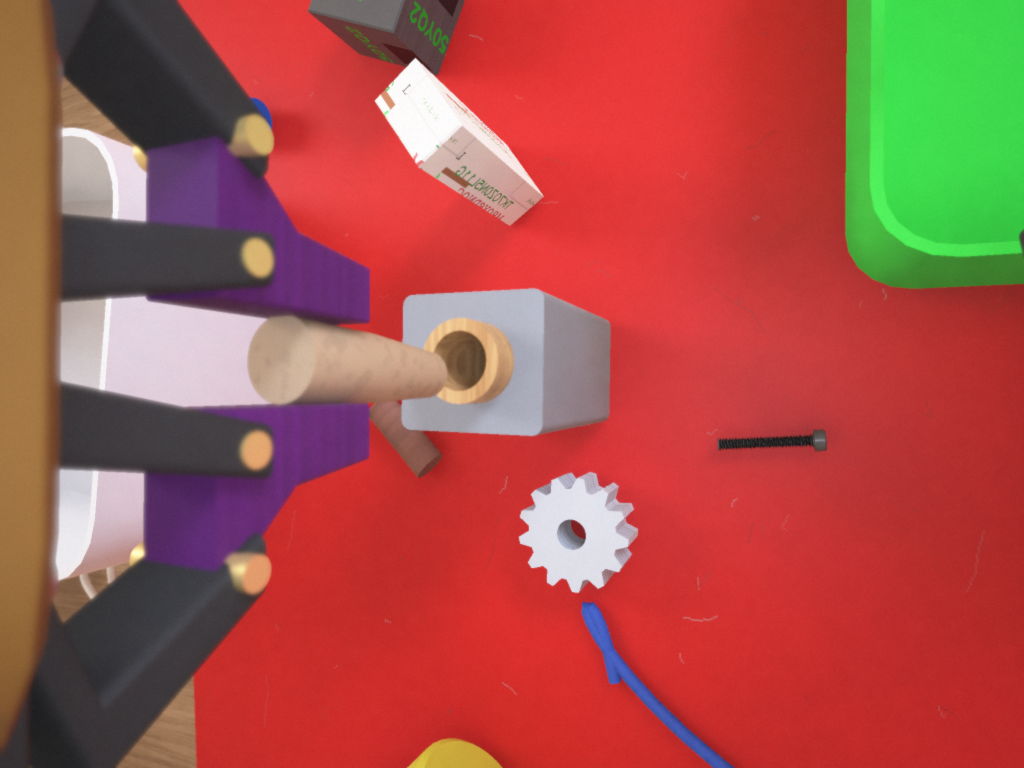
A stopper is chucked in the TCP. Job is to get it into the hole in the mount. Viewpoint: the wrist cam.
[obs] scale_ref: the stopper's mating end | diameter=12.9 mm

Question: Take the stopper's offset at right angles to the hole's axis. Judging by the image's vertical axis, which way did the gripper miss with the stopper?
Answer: Down
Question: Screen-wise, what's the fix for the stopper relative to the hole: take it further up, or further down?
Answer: Take it further up on the screen.
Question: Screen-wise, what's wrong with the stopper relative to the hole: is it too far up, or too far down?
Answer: It's too far down on the screen.
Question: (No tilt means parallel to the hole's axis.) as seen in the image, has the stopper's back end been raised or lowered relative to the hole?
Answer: it's been raised.
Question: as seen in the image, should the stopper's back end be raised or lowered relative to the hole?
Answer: it should be lowered.
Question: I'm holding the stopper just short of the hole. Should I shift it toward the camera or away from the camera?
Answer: I should shift it toward the camera.
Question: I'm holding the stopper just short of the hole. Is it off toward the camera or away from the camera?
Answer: It's off away from the camera.
